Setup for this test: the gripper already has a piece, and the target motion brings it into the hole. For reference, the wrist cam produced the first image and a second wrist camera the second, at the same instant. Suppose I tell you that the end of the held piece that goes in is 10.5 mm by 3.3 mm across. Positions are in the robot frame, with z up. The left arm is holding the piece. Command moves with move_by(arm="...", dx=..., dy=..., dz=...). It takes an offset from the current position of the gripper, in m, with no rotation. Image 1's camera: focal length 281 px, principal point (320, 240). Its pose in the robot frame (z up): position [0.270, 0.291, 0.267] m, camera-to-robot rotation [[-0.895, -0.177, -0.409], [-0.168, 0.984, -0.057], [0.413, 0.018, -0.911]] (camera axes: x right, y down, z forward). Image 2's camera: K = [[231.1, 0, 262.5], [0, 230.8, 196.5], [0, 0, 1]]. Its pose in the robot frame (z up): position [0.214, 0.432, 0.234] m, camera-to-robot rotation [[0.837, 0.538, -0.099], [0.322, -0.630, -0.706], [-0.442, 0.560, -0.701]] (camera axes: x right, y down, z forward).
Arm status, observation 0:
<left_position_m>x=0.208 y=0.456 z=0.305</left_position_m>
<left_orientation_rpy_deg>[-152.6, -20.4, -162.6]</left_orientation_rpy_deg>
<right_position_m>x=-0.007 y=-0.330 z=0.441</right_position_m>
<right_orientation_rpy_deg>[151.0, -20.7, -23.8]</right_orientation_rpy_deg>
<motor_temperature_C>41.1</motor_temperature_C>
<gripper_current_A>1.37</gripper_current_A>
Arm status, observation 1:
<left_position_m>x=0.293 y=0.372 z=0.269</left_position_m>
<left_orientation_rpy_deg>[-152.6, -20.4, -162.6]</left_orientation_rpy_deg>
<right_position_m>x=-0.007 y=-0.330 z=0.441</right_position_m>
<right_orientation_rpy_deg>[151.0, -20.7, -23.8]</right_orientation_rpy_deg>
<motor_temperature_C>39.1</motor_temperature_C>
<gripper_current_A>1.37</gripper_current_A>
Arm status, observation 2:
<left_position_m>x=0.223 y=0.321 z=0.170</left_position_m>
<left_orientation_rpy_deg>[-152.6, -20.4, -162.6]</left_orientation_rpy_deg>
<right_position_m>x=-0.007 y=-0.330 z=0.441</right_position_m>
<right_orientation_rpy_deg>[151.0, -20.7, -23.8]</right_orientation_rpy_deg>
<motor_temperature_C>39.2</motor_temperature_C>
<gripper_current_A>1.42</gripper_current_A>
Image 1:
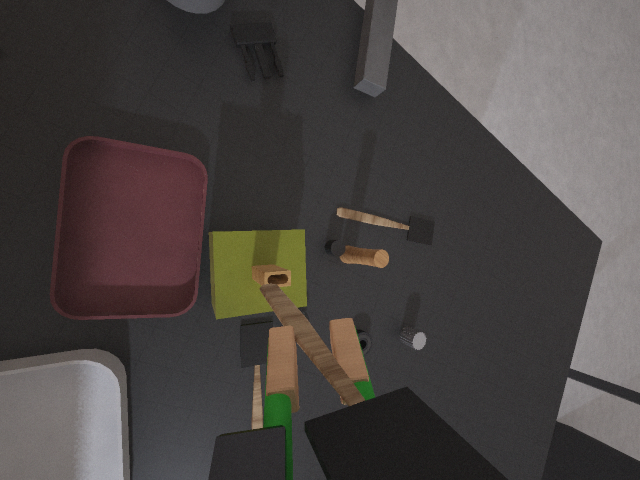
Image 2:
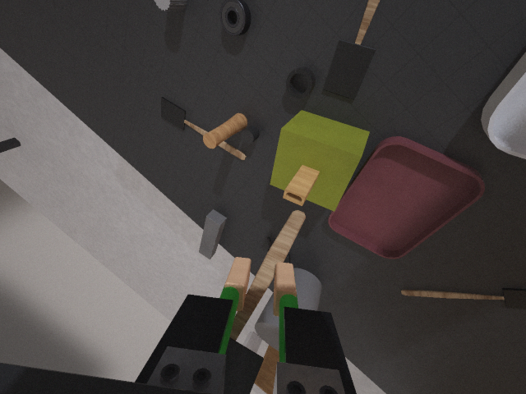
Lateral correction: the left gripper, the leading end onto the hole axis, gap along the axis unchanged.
move_by(arm="left", dx=-0.010, dy=-0.003, dz=0.000)
